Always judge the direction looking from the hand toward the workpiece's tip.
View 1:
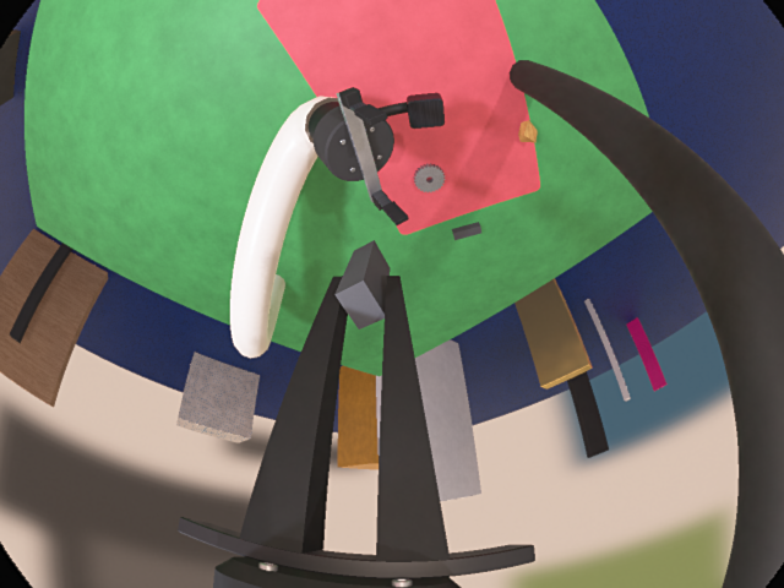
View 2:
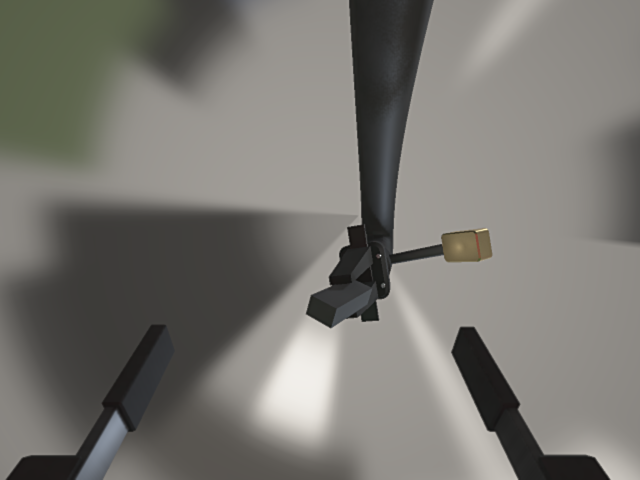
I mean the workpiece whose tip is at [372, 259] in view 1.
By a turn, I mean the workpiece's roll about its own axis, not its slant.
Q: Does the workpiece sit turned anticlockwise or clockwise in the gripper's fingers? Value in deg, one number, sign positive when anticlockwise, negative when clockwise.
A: 27
